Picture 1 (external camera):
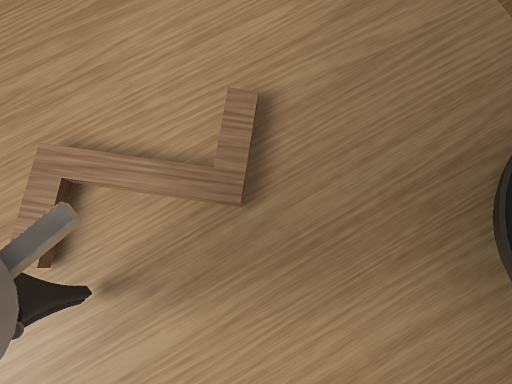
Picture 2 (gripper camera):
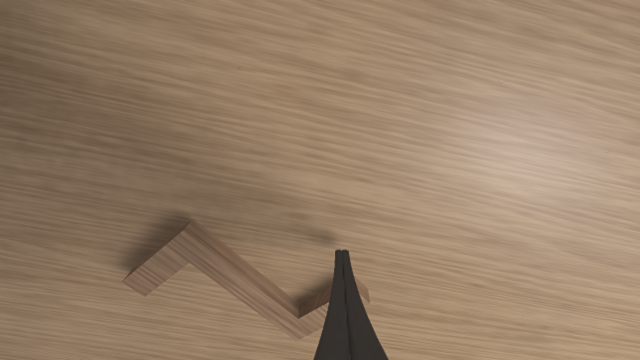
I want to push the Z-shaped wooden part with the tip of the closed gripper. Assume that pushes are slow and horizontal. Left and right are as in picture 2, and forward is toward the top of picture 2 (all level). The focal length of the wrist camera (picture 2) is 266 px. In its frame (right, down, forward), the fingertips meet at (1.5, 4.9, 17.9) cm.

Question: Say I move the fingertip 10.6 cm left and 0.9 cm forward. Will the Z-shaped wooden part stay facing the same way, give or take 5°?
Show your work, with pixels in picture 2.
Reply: The push goes from (341, 252) to (181, 239).
In picture 2, it goes mostly left.
The center of mass is at (249, 285).
The push's line passes above the center of mass.
Pushing left, above the center of mass, turns it counterclockwise.
Answer: No
